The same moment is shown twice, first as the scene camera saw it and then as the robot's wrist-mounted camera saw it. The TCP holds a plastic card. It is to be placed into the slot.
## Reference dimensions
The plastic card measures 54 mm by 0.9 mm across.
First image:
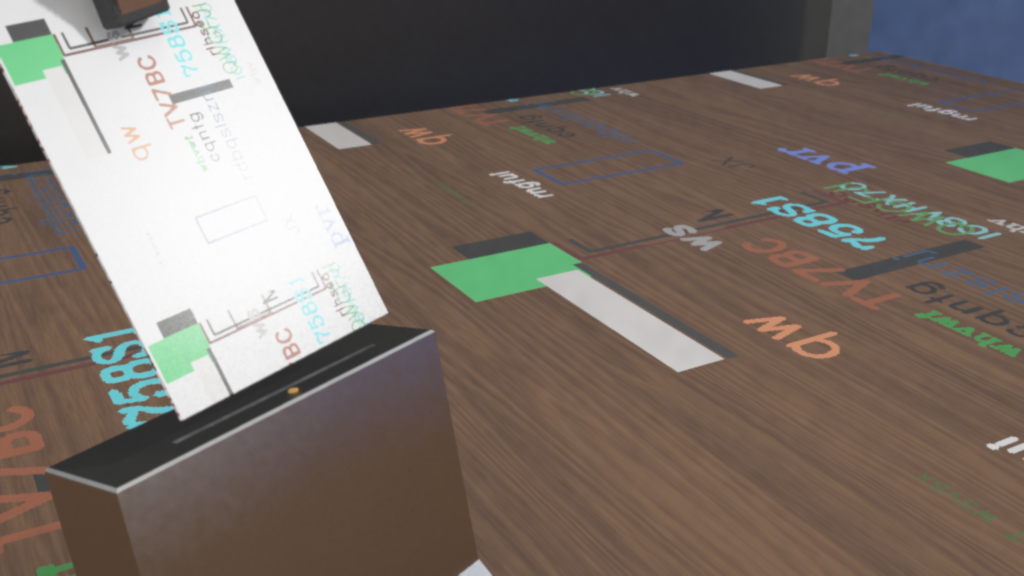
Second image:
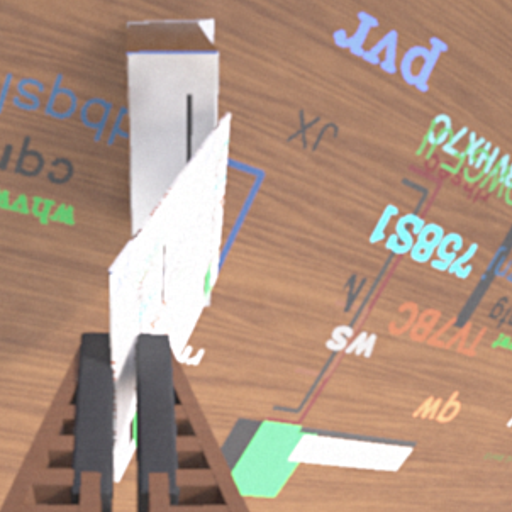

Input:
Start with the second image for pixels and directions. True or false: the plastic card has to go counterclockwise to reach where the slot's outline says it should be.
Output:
True.
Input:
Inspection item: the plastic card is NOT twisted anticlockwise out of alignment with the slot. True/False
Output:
True
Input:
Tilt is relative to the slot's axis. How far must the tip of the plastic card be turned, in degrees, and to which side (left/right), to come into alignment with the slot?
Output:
20 degrees, left
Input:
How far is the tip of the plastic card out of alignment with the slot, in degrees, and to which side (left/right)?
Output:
20 degrees, right
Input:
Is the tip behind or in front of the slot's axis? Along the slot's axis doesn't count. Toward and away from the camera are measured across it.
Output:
Behind
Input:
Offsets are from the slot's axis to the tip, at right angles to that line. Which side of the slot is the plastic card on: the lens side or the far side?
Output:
the far side
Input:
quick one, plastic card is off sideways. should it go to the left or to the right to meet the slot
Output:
to the left
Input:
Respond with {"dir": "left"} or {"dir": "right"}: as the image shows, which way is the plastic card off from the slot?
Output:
{"dir": "right"}
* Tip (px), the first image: [293, 362]
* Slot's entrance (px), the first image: [282, 389]
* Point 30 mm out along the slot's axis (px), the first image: [250, 253]
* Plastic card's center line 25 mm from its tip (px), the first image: [237, 251]
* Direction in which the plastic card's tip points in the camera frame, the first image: [0.44, 0.90, 0.06]
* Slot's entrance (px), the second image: [188, 181]
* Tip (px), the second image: [221, 199]
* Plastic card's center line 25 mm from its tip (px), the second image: [199, 239]
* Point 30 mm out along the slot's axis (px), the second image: [197, 225]
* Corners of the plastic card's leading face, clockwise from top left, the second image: [226, 117], [229, 117], [216, 273], [213, 272]
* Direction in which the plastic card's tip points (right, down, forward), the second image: [0.34, -0.59, 0.73]
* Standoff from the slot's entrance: 8 mm
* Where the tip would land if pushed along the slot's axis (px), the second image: [218, 189]
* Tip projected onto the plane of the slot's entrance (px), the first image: [301, 398]
